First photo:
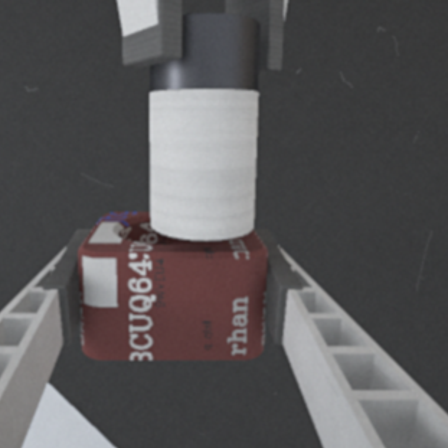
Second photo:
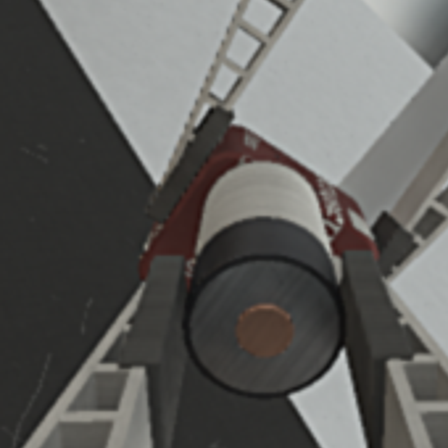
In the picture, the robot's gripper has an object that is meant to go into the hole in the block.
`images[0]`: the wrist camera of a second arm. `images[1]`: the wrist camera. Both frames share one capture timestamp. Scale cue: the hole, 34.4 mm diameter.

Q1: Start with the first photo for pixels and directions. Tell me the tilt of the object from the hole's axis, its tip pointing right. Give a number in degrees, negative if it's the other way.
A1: 0
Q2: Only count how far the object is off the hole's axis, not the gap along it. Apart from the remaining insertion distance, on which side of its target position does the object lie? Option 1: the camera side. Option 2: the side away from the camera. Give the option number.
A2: 1
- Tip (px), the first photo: (201, 224)
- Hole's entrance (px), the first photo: (164, 227)
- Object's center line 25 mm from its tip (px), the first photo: (202, 147)
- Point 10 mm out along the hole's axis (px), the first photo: (164, 201)
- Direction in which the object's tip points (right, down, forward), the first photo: [0.00, 0.99, 0.15]
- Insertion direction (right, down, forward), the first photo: [0.00, 0.99, 0.15]
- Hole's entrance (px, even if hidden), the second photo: (264, 273)
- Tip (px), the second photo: (261, 216)
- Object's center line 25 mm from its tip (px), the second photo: (262, 253)
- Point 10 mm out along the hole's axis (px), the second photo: (264, 288)
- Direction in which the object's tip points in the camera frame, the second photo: [-0.01, -0.28, 0.96]
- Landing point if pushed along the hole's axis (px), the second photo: (261, 209)
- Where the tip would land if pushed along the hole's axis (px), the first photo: (201, 242)
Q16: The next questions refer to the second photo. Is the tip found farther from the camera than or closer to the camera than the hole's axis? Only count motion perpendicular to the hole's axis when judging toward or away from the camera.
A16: Closer
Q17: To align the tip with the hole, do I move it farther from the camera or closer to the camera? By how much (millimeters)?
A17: 20.8 mm farther
